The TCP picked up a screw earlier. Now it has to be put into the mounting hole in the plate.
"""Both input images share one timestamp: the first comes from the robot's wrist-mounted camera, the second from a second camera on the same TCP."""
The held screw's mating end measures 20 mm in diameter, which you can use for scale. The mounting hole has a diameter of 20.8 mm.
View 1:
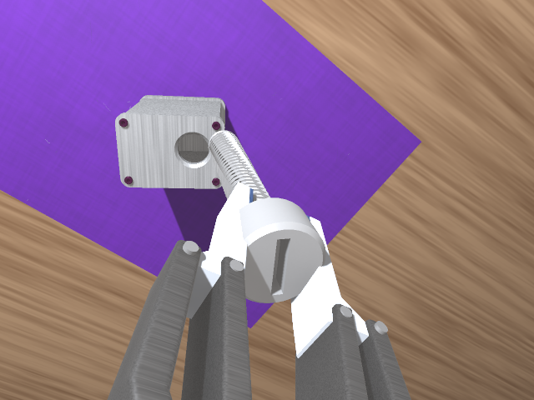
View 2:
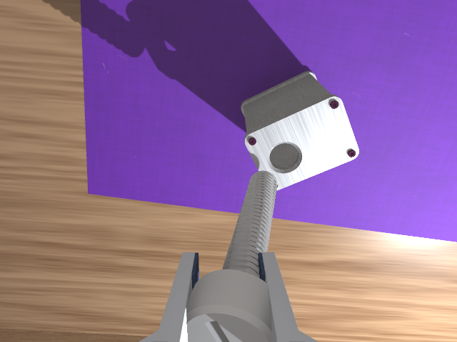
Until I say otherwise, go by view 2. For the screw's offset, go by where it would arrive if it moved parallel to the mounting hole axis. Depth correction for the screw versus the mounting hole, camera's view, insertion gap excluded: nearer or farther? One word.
nearer
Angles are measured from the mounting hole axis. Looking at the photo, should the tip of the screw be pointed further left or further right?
It should be pointed further left.
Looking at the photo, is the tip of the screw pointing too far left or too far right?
It's pointing too far right.
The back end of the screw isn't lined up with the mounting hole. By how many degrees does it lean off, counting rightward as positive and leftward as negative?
-11°
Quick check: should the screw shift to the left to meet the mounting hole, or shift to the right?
It should shift to the right.
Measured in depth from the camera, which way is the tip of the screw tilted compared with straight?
Away from the camera
